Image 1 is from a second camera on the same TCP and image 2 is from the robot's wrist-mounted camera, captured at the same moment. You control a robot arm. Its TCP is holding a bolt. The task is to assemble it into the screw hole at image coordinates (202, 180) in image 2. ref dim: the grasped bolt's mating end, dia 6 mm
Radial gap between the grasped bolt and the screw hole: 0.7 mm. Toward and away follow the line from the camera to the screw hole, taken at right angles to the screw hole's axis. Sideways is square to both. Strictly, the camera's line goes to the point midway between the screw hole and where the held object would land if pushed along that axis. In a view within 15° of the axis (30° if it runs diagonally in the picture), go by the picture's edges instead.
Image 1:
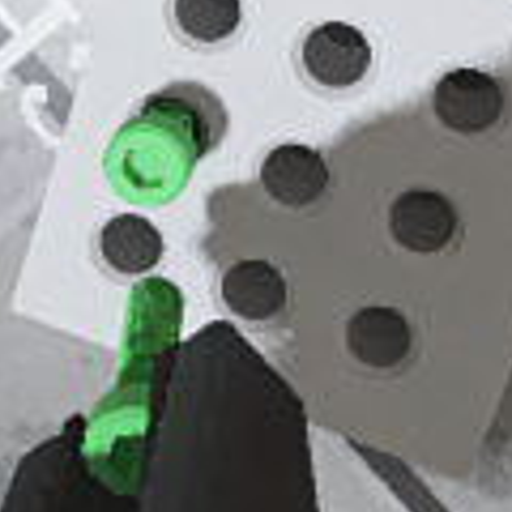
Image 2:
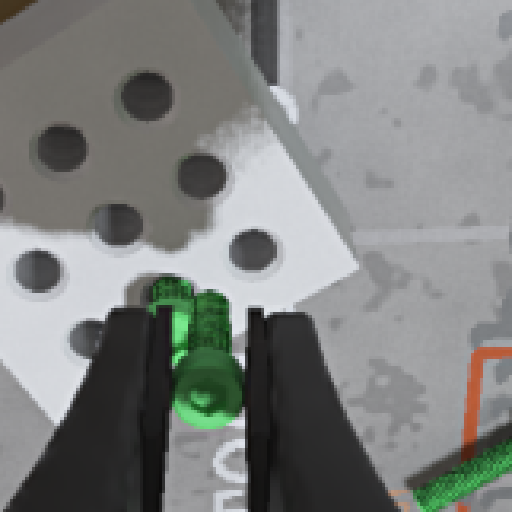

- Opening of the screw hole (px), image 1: (252, 294)
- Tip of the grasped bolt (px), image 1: (156, 299)
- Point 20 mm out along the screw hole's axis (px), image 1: (222, 372)
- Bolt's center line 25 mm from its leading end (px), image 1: (138, 435)
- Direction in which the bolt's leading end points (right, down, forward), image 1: [0.08, -0.34, 0.94]
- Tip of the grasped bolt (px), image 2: (210, 308)
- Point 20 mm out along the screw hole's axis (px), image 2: (207, 245)
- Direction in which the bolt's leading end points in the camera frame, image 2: [0.02, -0.43, 0.90]
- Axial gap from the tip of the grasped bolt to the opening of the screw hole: 19.7 mm
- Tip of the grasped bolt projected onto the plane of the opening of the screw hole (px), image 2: (205, 240)
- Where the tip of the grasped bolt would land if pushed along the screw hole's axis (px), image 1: (191, 228)
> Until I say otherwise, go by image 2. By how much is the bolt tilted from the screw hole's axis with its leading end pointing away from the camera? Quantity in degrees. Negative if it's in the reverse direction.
9
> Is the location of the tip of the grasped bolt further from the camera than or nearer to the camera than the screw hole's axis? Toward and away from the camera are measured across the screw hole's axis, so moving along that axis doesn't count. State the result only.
Further
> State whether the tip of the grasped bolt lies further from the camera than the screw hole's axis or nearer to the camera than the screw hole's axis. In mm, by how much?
Further, 10.1 mm
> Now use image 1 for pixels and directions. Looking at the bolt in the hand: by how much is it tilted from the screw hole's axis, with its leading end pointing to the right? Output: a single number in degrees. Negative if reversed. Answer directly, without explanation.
-9
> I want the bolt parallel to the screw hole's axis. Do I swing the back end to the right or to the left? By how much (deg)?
Left, 9°
